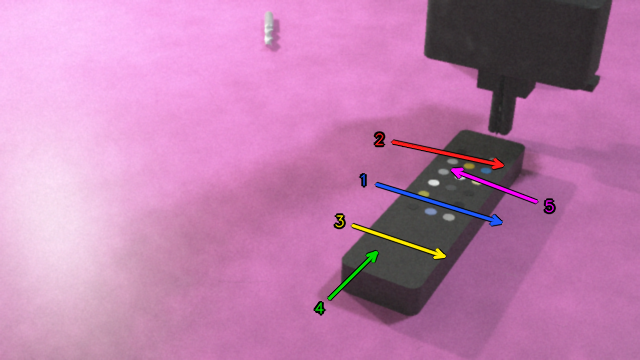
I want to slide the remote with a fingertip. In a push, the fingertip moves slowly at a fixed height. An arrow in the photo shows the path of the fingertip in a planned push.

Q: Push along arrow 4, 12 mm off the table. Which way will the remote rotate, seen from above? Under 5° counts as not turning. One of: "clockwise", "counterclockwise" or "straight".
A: straight
